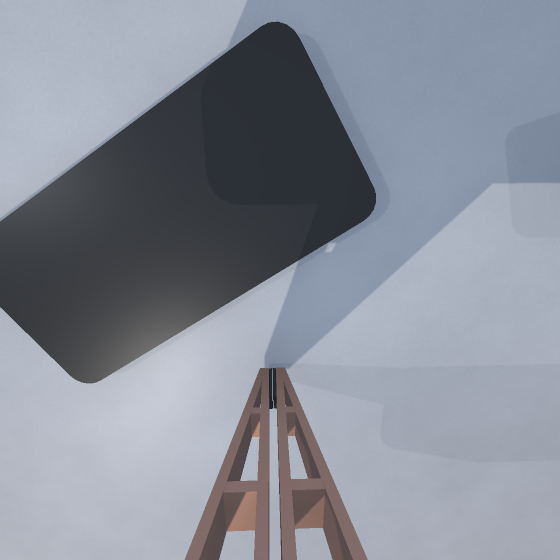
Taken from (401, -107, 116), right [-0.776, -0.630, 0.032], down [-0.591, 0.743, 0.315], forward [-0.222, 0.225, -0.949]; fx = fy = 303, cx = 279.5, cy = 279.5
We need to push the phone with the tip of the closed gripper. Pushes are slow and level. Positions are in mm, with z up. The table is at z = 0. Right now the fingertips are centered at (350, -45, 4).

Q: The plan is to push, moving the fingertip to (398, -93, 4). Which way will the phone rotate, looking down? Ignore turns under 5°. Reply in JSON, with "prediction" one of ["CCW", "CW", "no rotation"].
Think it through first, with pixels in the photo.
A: The push goes from (272, 374) to (251, 215).
In the photo, it goes mostly up.
The center of mass is at (170, 231).
The push's line passes right of the center of mass.
Pushing up, right of the center of mass, turns it counterclockwise.
Answer: {"prediction": "CCW"}
